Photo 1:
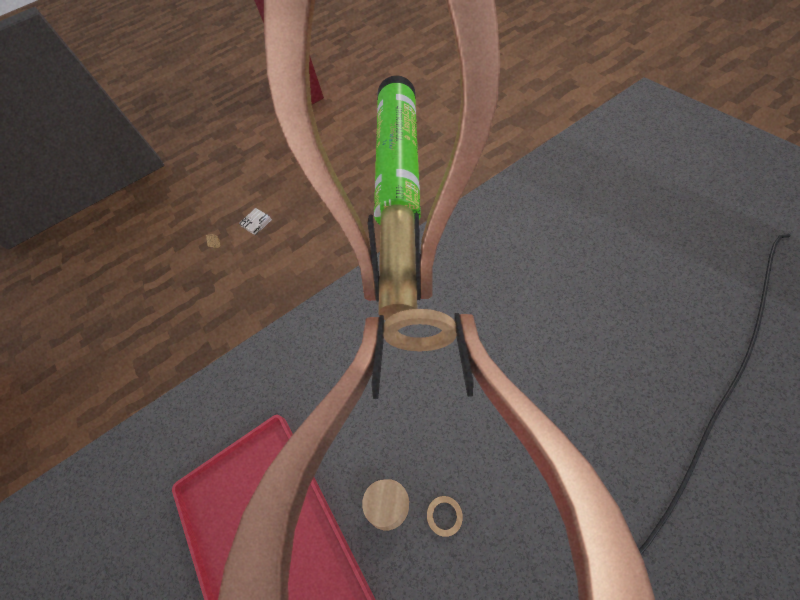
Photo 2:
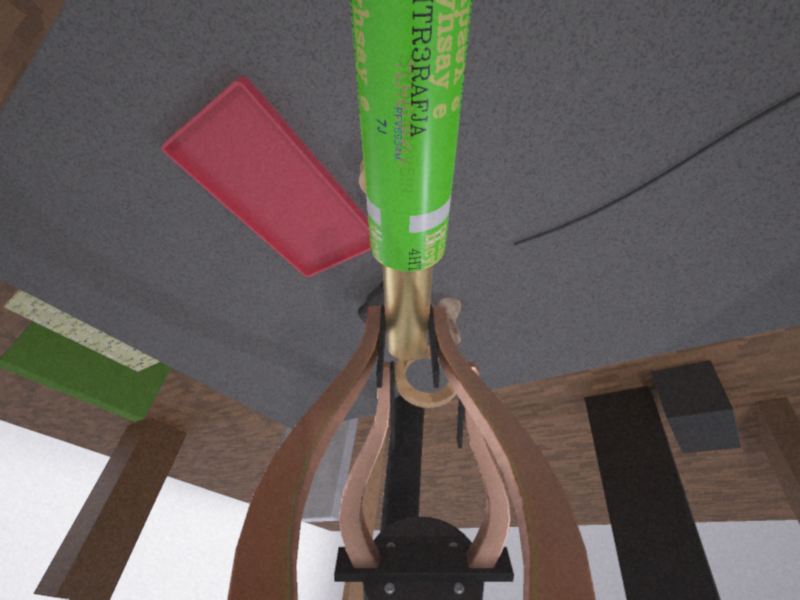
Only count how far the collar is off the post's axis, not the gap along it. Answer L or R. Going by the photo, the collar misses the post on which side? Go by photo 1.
R
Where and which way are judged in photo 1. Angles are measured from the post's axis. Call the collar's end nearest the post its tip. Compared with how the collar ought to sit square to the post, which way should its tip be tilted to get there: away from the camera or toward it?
Toward it
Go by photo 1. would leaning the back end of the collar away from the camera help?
yes
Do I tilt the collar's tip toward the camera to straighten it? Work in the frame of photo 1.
Yes.
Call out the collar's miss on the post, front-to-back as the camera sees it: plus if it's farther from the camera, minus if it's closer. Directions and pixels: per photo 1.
-7.8 mm
